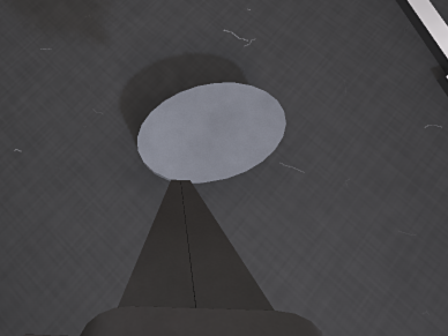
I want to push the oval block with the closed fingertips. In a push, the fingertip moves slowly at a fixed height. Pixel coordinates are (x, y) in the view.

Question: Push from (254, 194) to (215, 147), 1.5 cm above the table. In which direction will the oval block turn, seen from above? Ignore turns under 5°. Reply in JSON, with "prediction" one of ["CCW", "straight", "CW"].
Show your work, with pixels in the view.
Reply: In the view, it goes mostly up.
The center of mass is at (208, 134).
The push's line passes through the center of mass.
Pushing up, through the center of mass, slides it with almost no turn.
Answer: {"prediction": "straight"}
